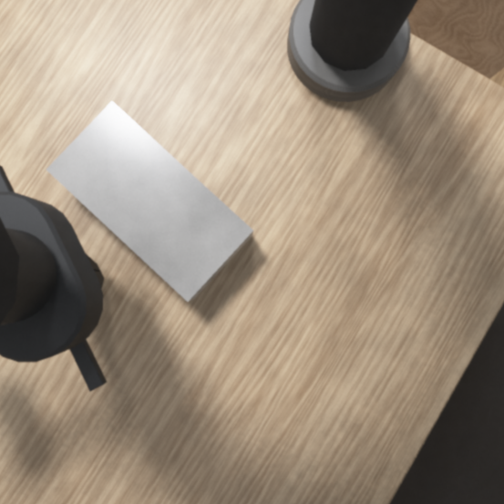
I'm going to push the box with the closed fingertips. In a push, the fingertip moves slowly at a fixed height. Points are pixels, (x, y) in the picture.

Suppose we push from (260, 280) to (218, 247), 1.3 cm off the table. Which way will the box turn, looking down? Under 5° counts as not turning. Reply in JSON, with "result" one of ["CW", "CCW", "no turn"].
{"result": "no turn"}
